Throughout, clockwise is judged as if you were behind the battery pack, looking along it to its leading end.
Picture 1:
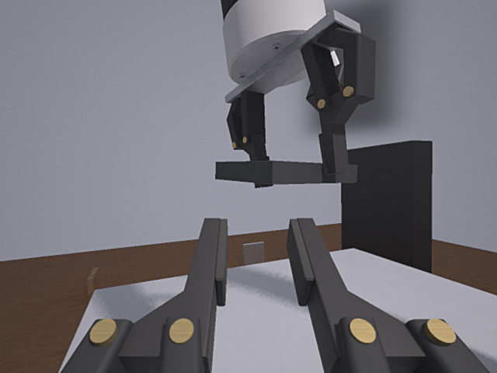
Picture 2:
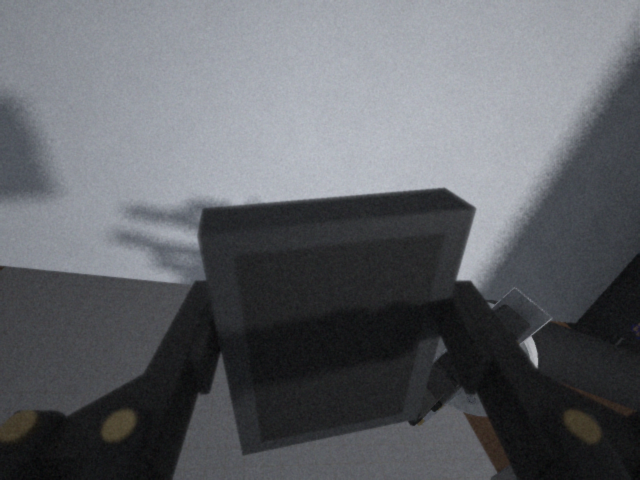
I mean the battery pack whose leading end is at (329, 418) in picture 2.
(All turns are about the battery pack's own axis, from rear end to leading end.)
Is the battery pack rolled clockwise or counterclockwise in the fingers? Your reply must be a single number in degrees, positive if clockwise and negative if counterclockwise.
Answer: -11
